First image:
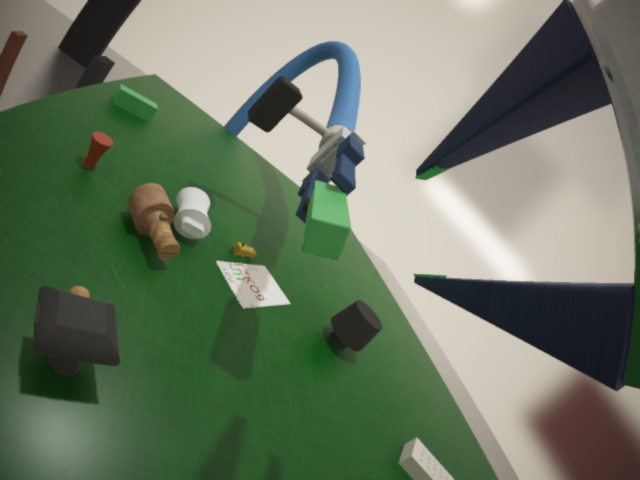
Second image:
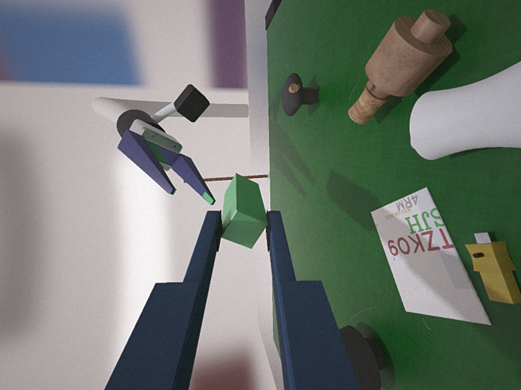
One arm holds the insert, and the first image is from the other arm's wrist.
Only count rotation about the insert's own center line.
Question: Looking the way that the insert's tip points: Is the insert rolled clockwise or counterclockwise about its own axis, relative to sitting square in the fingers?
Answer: clockwise
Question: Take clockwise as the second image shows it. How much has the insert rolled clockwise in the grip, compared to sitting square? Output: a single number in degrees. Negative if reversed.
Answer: 28
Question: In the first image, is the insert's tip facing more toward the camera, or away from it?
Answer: toward
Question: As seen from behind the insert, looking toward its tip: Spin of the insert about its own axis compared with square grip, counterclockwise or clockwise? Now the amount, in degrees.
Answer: 28 deg clockwise
